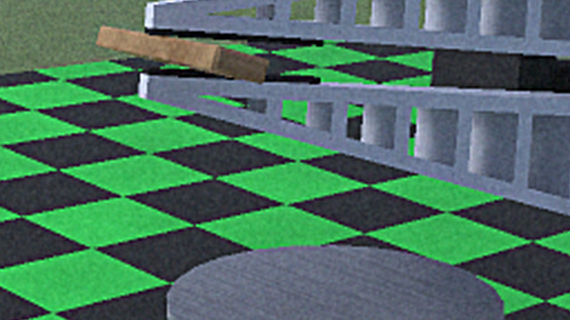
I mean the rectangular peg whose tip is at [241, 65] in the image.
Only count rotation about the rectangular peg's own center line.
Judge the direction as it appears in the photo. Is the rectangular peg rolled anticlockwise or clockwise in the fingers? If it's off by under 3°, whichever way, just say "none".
clockwise
